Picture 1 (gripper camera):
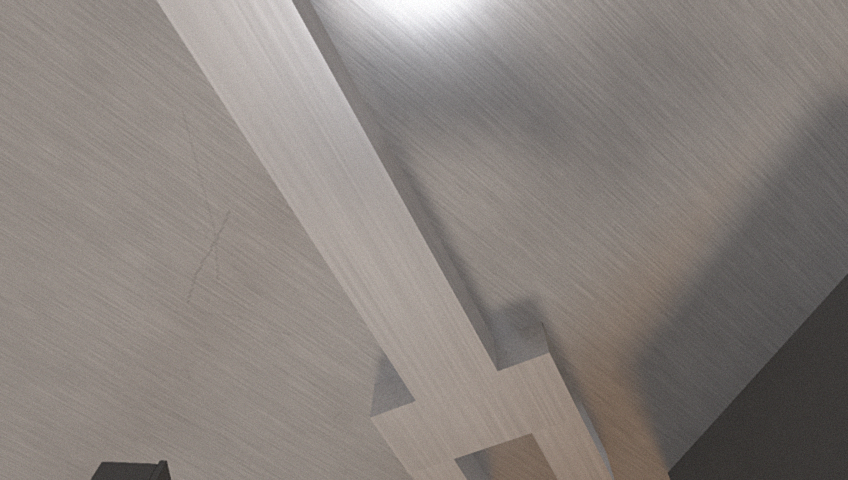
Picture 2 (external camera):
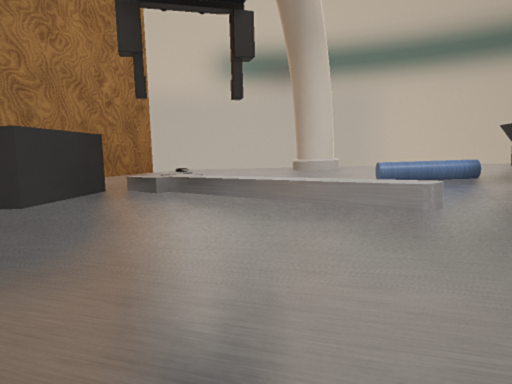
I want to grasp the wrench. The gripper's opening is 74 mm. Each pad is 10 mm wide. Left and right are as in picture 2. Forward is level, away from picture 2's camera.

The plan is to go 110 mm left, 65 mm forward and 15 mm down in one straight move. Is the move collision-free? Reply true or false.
true
